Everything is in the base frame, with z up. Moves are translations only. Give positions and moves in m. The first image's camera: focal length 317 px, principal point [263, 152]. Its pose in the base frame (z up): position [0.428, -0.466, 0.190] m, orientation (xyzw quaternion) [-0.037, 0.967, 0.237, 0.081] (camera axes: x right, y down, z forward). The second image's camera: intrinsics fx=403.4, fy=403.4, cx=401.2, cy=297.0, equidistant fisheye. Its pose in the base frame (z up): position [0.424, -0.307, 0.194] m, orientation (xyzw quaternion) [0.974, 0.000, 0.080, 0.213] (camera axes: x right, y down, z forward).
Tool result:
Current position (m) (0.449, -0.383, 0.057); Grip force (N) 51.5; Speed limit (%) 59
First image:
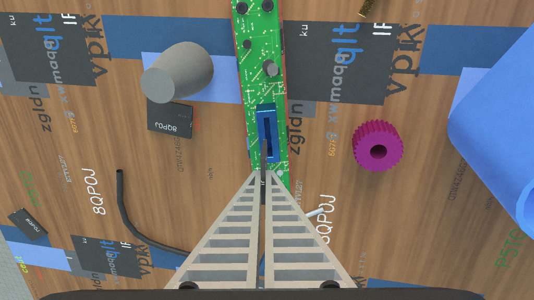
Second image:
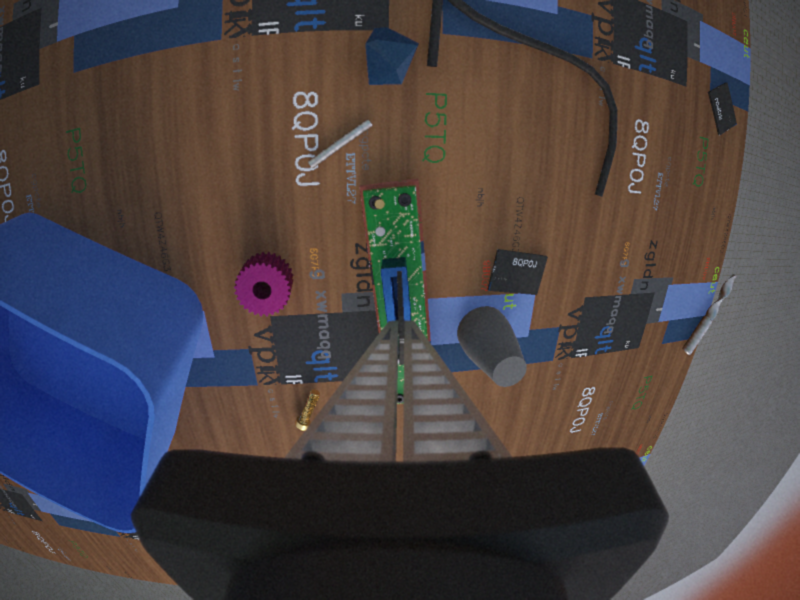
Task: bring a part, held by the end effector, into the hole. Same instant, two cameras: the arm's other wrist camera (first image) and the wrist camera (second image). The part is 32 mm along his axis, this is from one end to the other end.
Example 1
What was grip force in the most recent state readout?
51.5 N
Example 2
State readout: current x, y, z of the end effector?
(0.449, -0.383, 0.057)
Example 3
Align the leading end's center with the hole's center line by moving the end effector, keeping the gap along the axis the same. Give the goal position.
(0.448, -0.392, 0.057)
